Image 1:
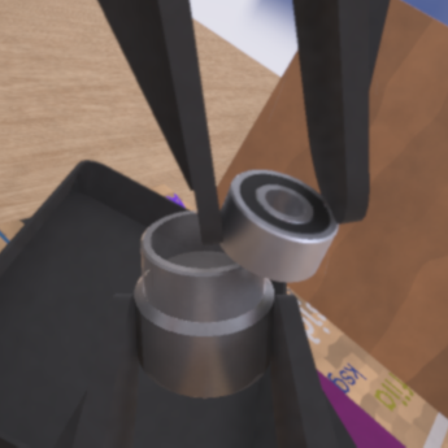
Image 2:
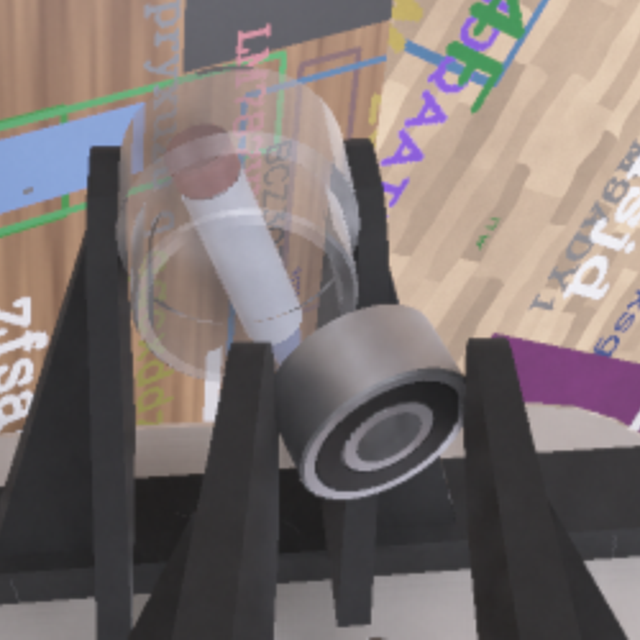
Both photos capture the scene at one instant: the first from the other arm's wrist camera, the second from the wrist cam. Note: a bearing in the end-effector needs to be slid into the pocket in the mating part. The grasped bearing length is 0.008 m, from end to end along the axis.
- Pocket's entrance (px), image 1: [203, 238]
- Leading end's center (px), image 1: [266, 242]
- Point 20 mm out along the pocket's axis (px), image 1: [202, 126]
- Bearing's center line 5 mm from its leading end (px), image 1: [278, 217]
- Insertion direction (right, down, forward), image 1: [0.02, 0.93, 0.37]
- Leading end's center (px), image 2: [352, 370]
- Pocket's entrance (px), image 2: [245, 302]
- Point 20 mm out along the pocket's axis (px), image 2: [261, 473]
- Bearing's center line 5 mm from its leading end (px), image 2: [375, 412]
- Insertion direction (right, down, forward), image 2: [-0.13, -0.49, 0.86]
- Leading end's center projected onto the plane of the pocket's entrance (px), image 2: [348, 347]
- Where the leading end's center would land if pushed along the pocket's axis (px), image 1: [266, 258]

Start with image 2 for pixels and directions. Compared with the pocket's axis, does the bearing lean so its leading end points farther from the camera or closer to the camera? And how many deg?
Closer, 10.4°

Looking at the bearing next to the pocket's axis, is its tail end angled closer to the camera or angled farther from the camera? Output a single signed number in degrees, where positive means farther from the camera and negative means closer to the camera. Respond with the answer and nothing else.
10.4

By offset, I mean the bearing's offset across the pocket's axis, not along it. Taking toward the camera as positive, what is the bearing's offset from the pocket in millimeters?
-7 mm

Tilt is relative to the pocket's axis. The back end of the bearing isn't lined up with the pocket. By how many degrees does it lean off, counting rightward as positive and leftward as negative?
+16.5°
